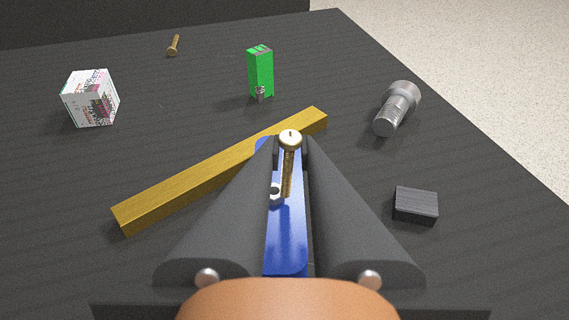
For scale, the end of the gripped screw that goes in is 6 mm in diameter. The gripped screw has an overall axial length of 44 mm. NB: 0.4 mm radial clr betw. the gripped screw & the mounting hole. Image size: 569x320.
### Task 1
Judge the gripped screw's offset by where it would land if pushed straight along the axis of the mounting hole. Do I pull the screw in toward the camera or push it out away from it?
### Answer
Push it out away from the camera, 3.7 mm.

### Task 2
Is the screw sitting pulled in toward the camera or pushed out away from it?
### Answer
Pulled in toward the camera, 3.7 mm.

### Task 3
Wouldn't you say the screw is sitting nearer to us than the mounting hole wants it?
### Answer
Yes

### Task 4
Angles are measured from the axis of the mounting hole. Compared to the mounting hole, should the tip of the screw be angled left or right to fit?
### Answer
Right.

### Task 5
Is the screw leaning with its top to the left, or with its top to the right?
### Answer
Top to the right

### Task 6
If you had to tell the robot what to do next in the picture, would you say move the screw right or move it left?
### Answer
I'd say move it left.

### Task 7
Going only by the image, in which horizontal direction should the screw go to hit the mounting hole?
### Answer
Leftward

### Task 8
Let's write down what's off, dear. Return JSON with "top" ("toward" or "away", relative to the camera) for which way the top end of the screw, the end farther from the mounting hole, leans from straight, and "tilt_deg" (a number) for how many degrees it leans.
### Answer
{"top": "toward", "tilt_deg": 2}

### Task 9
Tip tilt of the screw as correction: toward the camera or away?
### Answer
As correction, the tip should be tilted 2° toward the camera.

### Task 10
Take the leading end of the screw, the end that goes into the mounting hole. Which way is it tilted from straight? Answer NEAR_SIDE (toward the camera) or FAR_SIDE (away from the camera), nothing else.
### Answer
FAR_SIDE
